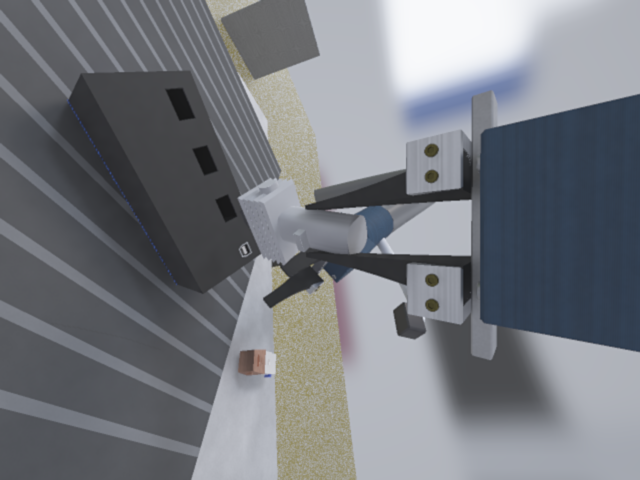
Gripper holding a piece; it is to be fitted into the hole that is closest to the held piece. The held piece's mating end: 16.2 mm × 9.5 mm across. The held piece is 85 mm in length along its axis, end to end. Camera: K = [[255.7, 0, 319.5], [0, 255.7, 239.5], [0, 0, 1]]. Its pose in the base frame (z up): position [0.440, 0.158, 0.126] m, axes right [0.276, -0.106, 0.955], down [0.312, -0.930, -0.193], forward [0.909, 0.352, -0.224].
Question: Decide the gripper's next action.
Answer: Swing the piece's rear end 8° up in the image and 3° towards the camera, pivoting on its tip. Roll it 6° clockwise, as seen from its rear end. Shift the piece 0.5 cm up in the image and 0.3 cm away from the camera. Then slide it straight in.
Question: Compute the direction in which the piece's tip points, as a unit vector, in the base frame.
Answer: [0.24, 0.45, -0.86]
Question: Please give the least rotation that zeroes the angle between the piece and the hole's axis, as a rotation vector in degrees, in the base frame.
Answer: [-6, -5, -4]
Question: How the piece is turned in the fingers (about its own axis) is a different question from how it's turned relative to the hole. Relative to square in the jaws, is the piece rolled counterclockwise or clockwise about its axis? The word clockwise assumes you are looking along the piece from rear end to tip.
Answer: Counterclockwise
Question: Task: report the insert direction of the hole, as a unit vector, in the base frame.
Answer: [0.35, 0.34, -0.87]
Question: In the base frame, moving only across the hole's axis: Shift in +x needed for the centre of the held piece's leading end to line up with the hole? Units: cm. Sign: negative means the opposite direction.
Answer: 0.0
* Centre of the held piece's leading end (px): (244, 215)
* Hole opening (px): (226, 208)
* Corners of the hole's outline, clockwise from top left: (215, 199), (228, 194), (237, 216), (225, 222)
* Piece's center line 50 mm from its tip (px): (301, 226)
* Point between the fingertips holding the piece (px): (312, 231)
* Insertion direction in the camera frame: [-0.77, -0.04, 0.63]
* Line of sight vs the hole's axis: 31°
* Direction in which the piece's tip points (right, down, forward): [-0.80, -0.18, 0.57]
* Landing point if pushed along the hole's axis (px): (224, 215)
